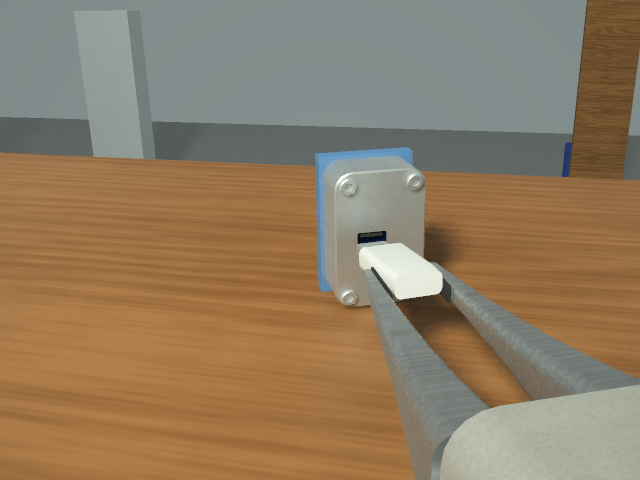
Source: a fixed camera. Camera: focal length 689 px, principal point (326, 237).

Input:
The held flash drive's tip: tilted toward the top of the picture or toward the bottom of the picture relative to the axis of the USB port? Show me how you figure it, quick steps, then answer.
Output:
Tip at (371, 247)
30 mm back along its center line: (399, 269)
If it were straight, that would be at (393, 276)
The difference has a component of 6.0 px toward the top of the picture
At about 2.55 px/mm, that's 6.0 / 2.55 = 2.4 mm
Its tail end leans asin(2.4 / 30) = 5° that way, so its tip points toward the bottom of the picture
Answer: Down
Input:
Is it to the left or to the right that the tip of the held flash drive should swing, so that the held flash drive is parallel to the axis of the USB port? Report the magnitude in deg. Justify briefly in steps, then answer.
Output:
Tip at (371, 247)
30 mm back along its center line: (399, 269)
If it were straight, that would be at (393, 276)
The difference has a component of 5.3 px to the right
At about 2.65 px/mm, that's 5.3 / 2.65 = 2.0 mm
Its tail end leans asin(2.0 / 30) = 4° that way, so its tip points to the left
Answer: Right, 4°
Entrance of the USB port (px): (372, 237)
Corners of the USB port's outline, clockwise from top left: (357, 233), (386, 230), (386, 241), (357, 244)
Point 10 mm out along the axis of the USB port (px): (378, 245)
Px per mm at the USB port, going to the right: 2.3
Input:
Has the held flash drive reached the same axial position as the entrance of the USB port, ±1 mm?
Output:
No
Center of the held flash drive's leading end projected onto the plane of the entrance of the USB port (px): (364, 239)
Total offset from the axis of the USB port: 3.2 mm
